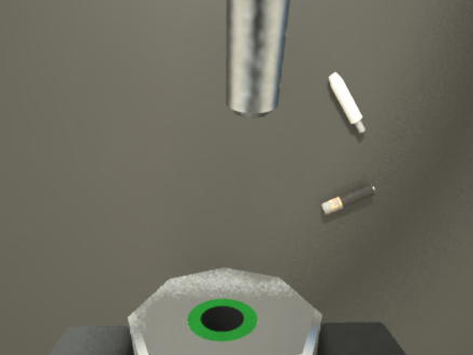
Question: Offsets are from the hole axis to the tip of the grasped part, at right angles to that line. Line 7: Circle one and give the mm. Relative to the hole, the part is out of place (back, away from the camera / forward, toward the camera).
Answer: Forward, toward the camera, 0.6 mm
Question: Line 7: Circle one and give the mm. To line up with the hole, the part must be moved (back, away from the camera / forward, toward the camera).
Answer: Back, away from the camera, 0.6 mm
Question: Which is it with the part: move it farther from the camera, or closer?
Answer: Move it farther from the camera, 0.6 mm.
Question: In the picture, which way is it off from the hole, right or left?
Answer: right
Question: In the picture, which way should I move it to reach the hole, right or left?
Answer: left
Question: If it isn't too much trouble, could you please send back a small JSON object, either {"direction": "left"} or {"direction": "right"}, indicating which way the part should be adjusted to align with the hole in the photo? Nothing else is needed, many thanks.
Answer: {"direction": "left"}
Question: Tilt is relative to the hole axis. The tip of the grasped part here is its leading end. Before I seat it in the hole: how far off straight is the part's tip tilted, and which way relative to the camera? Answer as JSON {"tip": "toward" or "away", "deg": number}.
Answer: {"tip": "away", "deg": 19}
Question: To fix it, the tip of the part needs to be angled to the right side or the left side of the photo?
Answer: It needs to be angled to the right side.
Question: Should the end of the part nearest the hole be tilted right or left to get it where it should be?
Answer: right
